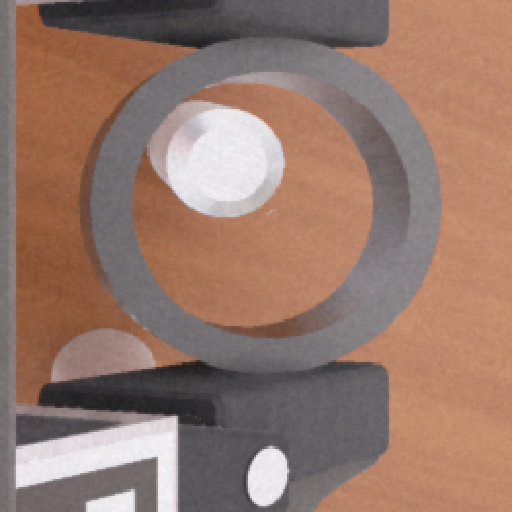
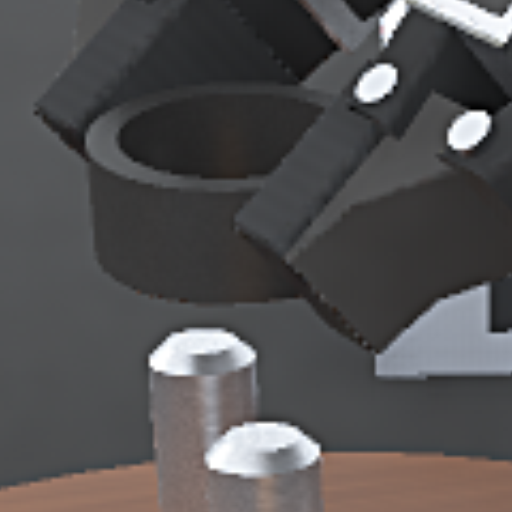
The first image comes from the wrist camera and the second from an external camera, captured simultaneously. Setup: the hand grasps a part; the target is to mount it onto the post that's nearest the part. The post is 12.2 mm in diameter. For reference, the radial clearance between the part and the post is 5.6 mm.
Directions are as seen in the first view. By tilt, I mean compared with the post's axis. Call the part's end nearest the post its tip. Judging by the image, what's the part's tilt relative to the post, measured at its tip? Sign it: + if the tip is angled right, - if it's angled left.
-4°

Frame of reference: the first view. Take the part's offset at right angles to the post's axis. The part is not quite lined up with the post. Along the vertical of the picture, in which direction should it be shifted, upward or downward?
Upward

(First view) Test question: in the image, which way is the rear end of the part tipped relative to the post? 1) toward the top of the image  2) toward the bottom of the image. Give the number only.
1
